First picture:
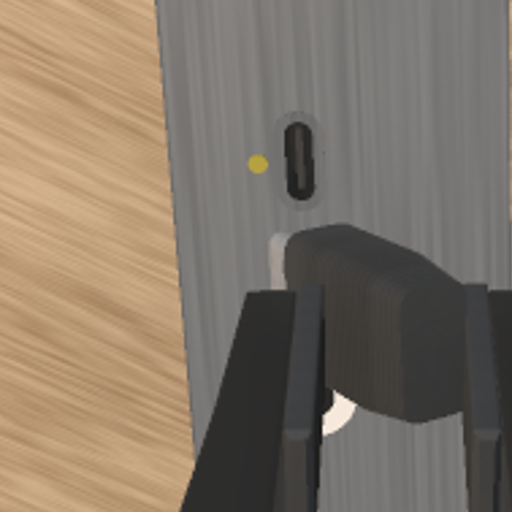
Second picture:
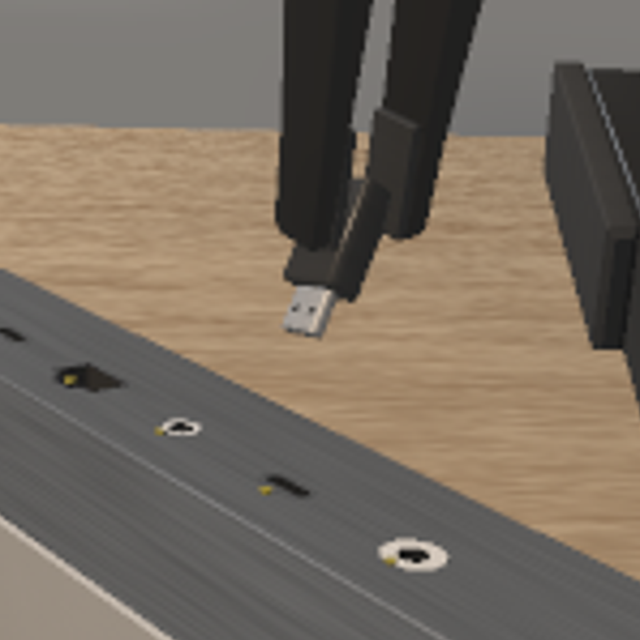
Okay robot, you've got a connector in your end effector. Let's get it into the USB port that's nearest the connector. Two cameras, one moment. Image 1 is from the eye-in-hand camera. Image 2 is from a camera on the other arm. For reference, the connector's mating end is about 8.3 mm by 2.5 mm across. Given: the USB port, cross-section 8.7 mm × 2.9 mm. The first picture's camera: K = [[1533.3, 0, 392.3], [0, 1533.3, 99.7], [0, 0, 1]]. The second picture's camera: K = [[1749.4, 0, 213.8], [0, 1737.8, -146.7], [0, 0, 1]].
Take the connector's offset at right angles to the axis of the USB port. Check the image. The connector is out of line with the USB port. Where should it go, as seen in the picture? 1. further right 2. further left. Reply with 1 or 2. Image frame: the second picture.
2
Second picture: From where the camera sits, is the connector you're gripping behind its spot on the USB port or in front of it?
In front
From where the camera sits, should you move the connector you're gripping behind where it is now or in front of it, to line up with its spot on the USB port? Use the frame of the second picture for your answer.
Behind
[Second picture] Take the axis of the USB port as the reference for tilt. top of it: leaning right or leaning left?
right
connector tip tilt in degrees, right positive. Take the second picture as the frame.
-19
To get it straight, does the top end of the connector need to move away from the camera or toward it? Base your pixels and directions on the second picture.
Toward
